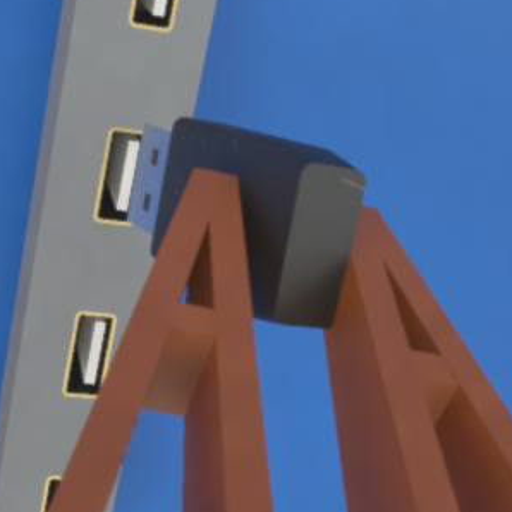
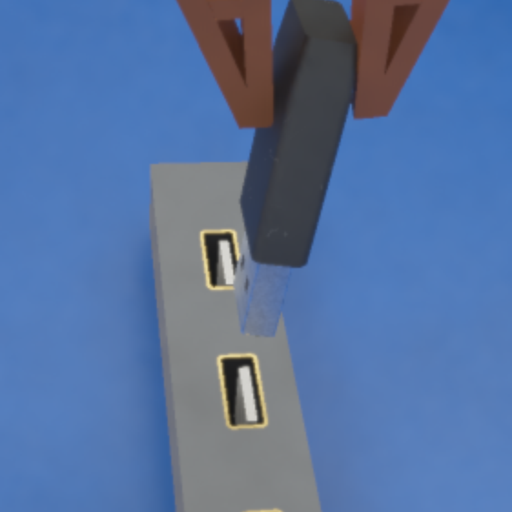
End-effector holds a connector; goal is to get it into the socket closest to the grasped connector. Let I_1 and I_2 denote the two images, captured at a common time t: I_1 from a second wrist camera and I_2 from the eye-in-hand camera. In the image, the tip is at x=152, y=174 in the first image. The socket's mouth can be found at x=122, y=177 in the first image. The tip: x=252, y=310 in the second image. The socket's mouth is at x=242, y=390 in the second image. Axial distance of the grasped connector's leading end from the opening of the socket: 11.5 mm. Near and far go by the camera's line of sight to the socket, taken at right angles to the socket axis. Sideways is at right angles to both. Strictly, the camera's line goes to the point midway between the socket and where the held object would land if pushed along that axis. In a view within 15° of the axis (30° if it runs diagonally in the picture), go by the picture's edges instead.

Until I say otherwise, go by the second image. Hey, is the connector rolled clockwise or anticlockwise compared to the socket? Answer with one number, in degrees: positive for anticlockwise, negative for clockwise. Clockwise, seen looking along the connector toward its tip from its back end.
-3
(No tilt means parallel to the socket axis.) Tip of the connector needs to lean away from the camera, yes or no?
Yes
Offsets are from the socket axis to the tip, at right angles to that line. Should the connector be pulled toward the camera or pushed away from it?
pulled
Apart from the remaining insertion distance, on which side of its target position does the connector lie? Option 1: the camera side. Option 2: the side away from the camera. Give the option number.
2
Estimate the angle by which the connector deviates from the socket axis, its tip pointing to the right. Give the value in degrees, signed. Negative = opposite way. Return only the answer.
-6
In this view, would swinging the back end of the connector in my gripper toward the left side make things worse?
No
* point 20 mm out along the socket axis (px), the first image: x=147, y=233
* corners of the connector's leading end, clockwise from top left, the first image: x=143, y=122, x=178, y=128, x=160, y=225, x=125, y=221
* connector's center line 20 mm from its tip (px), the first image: x=219, y=203
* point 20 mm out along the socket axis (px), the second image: x=252, y=289
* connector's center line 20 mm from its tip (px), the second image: x=284, y=179
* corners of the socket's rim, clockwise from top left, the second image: x=220, y=357, x=253, y=356, x=265, y=424, x=229, y=426
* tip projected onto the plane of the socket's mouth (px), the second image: x=246, y=366
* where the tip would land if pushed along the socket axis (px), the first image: x=137, y=146
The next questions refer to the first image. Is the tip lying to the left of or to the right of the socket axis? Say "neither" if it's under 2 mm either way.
right
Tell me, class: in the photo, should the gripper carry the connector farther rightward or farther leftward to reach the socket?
It should carry it farther leftward.
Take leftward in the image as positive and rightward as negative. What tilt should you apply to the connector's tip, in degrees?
-13°
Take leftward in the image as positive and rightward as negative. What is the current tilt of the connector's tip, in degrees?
13°
